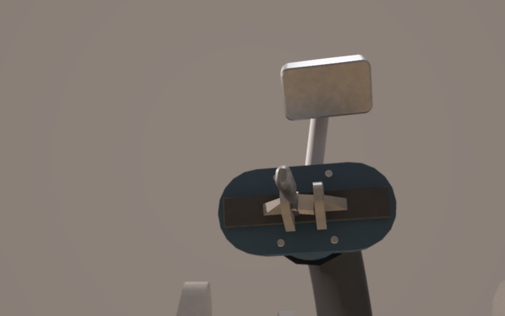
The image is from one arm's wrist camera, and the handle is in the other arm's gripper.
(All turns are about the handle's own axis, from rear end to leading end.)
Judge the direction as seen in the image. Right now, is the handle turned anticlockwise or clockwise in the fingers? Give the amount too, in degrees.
clockwise, 7°

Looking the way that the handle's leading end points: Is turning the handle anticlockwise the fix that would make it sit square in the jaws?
no
